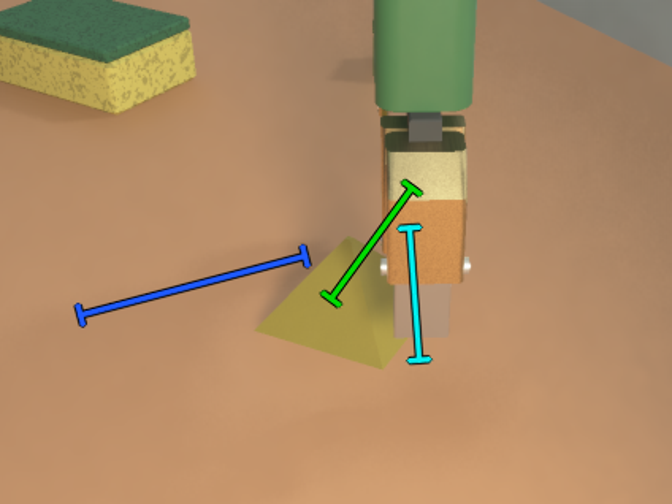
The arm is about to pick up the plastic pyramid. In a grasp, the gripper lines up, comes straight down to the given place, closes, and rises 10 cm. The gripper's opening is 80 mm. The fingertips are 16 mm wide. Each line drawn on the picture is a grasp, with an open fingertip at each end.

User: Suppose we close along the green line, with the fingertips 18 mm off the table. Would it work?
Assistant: No.
